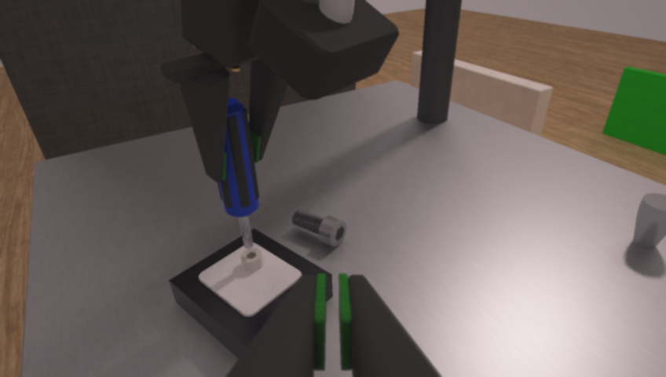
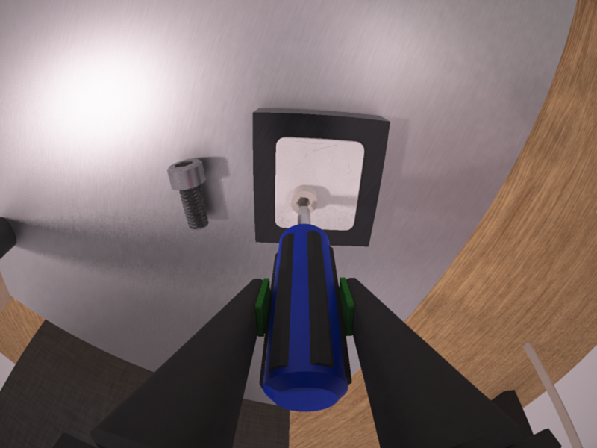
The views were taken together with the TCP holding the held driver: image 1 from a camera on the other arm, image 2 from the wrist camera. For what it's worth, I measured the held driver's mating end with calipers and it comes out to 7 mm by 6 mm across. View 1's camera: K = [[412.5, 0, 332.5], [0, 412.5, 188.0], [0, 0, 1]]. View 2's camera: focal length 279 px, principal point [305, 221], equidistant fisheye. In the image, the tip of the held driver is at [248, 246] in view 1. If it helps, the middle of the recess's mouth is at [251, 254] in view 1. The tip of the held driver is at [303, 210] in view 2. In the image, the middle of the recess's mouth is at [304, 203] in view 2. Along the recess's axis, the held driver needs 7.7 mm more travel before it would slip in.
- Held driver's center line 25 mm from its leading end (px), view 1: [243, 217]
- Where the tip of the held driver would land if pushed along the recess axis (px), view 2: [303, 204]

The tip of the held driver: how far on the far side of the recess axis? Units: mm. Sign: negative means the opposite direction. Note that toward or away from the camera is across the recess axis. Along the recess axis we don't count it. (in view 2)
0.9
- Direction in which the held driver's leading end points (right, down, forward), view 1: [0.03, 0.85, 0.53]
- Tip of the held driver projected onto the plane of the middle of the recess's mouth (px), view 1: [250, 254]
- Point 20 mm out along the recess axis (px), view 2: [304, 220]
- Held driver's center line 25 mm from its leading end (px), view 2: [304, 234]

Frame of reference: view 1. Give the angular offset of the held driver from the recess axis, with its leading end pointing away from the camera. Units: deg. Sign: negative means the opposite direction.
0

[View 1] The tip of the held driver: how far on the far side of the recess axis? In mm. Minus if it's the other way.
0.8
